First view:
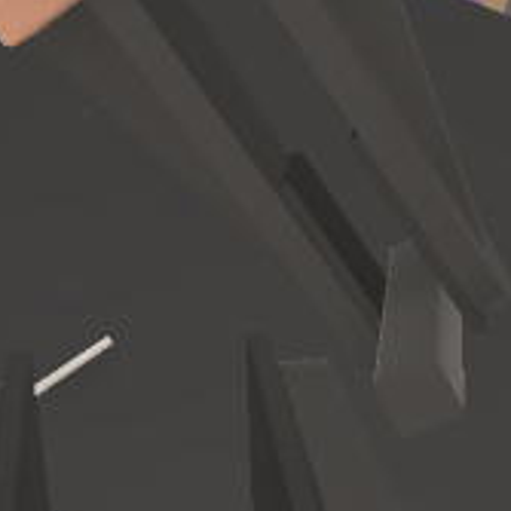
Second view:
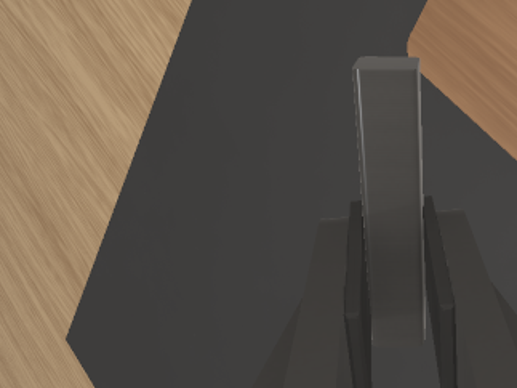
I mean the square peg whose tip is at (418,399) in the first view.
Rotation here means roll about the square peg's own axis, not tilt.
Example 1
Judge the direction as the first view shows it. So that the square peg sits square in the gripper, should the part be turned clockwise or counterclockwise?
counterclockwise

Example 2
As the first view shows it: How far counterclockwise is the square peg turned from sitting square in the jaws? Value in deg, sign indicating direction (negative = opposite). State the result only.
-7
